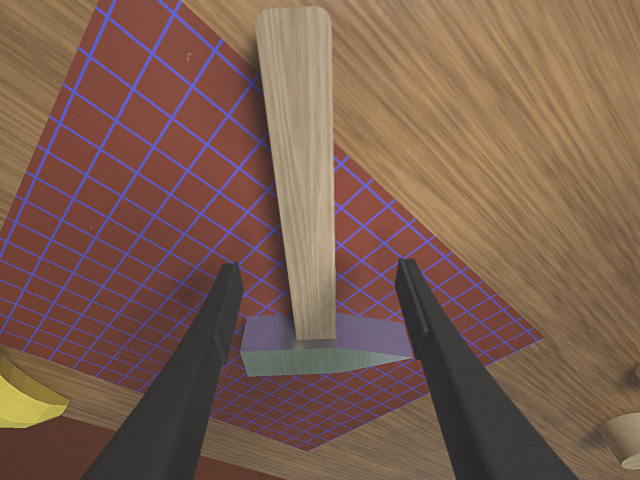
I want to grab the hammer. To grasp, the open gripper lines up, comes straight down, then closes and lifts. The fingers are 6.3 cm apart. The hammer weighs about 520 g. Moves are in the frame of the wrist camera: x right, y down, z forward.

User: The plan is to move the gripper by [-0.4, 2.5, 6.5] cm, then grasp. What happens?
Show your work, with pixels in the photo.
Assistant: Open fingertips: [260, 305] and [364, 302]
Their height above the table: 0.9 cm
Way in: clear.
The fingers overlap it by 1.1 cm from their tips.
Width at the pads: 2.4 cm
Once gripped, the pads press on it head-on.
Weight: about 520 g
Center of mass: [311, 334], 2.4 cm horizontally from the middle of where it's gripped
The pads can hold that.
Answer: It's held firmly, and lifts cleanly.

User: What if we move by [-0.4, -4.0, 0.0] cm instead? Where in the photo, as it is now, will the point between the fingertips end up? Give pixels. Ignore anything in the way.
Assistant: [310, 175]

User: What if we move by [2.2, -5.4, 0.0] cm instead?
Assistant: [372, 141]

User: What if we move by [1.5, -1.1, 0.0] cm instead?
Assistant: [355, 245]

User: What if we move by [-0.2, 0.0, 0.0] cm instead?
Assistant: [313, 274]

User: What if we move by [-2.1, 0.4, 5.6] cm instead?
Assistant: [282, 270]

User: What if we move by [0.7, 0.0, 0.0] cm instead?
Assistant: [337, 273]

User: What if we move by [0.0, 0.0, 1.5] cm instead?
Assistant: [319, 270]
